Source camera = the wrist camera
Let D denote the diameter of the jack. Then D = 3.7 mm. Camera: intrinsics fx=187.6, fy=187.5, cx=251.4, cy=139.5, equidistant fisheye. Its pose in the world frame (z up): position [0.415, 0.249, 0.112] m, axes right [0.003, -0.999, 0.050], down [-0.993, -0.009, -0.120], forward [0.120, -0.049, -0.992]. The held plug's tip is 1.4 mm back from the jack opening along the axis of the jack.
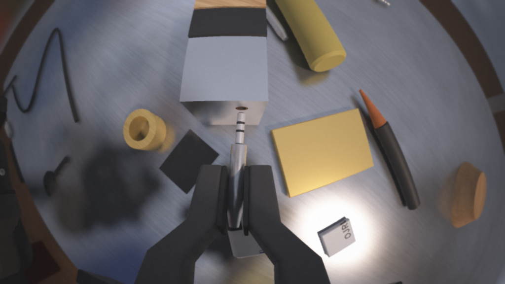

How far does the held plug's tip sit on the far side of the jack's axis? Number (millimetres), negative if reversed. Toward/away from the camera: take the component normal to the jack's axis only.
+2.2

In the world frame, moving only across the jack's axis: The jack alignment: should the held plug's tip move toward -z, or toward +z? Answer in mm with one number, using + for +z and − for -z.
+2.2

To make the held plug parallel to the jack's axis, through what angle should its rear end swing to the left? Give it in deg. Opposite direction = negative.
-3.7

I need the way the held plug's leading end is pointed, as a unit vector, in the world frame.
[1.00, -0.06, 0.00]

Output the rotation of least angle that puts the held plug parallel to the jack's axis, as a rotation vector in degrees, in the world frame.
[0, 0, 4]

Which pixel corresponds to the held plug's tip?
(241, 112)

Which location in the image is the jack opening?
(241, 108)

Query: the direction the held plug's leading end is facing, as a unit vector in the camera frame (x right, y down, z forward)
[0.06, -0.99, 0.12]

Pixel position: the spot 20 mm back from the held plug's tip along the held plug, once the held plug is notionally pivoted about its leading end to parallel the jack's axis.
(241, 159)

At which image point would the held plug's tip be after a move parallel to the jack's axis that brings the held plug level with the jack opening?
(241, 109)

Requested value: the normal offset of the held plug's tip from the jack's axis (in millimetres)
2.2 mm
